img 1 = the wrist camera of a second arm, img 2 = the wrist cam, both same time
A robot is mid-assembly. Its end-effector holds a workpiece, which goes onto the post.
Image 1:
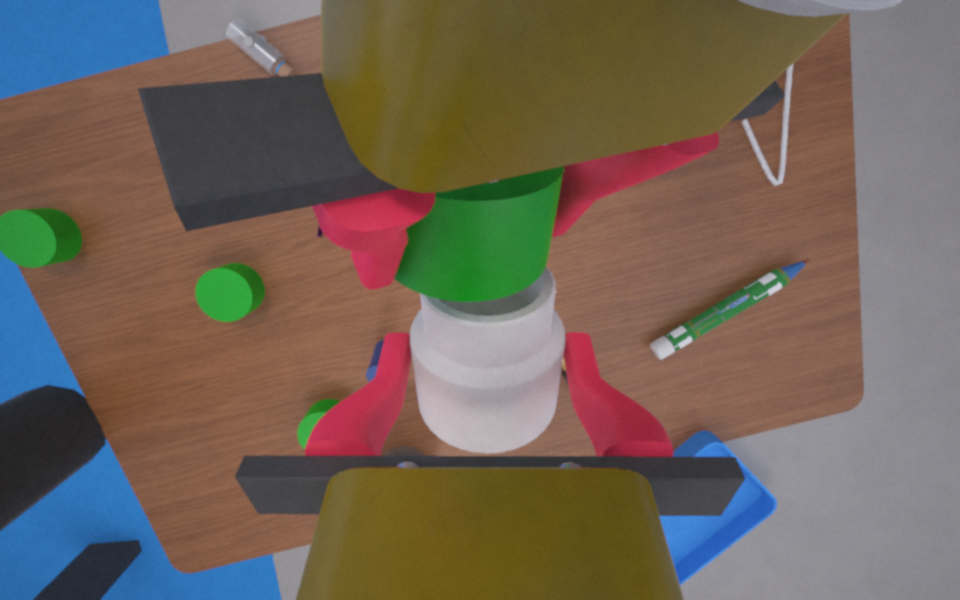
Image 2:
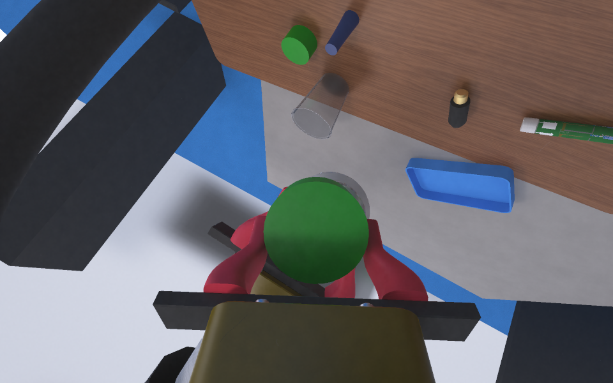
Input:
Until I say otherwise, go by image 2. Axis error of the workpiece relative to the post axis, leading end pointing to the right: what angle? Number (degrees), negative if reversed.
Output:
-2.2

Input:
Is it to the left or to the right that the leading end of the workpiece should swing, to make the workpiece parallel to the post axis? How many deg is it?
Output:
right, 2.2°

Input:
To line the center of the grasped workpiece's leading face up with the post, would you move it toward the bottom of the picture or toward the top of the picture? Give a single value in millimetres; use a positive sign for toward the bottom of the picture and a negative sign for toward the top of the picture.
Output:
+0.2

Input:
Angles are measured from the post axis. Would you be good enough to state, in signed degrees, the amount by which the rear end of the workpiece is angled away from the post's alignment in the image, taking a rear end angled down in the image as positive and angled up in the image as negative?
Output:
+3.1°
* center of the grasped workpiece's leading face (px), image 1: (464, 249)
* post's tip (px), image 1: (487, 280)
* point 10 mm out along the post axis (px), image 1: (487, 249)
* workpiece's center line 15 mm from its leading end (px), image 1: (466, 195)
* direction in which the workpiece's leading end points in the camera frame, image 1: [-0.05, 0.77, 0.64]
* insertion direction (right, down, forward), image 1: [0.01, 0.79, 0.62]
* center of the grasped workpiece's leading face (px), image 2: (315, 220)
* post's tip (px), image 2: (329, 216)
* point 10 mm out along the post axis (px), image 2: (330, 220)
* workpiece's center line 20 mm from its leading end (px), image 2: (315, 230)
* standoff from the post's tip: 12.2 mm
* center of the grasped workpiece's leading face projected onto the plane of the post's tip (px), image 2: (316, 216)
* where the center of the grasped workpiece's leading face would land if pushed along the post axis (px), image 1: (465, 287)

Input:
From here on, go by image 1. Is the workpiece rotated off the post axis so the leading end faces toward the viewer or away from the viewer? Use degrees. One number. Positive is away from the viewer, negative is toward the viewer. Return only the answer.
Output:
+1.5

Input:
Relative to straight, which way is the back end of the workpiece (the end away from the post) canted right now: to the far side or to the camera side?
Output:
Camera side
